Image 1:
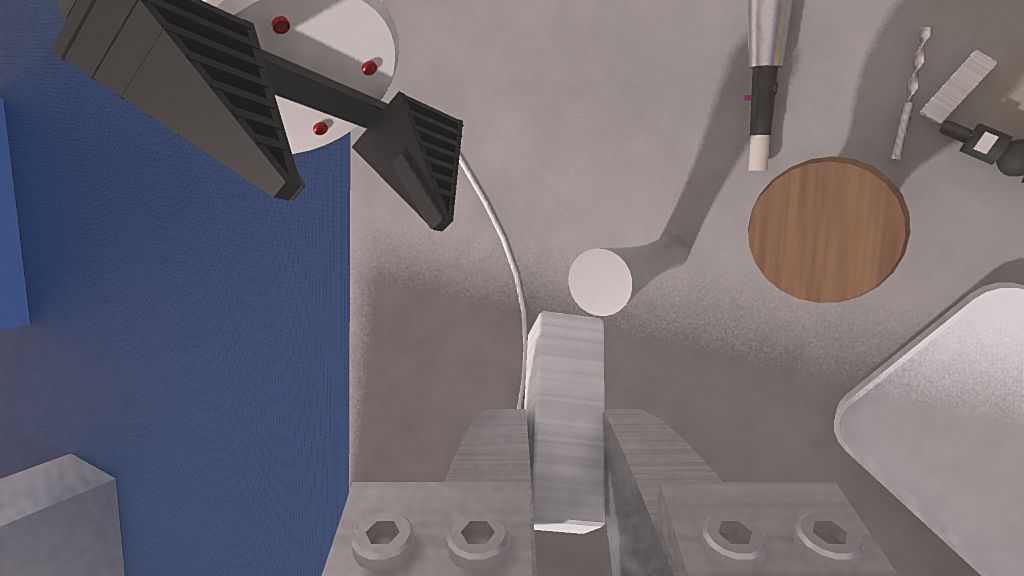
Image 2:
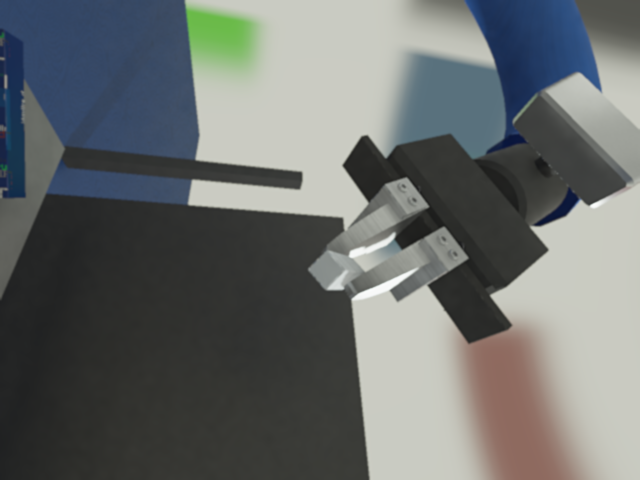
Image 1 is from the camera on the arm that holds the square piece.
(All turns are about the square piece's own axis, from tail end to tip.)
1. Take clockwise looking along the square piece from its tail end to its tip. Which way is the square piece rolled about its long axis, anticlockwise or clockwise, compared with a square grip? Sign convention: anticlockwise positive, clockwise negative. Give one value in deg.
-10
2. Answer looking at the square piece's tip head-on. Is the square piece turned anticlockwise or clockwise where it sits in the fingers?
Anticlockwise
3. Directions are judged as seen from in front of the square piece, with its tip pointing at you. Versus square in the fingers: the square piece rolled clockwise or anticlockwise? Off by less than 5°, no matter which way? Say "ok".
Anticlockwise
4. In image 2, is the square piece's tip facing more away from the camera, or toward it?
Toward
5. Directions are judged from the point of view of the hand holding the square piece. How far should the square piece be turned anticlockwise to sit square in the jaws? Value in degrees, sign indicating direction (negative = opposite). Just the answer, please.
10
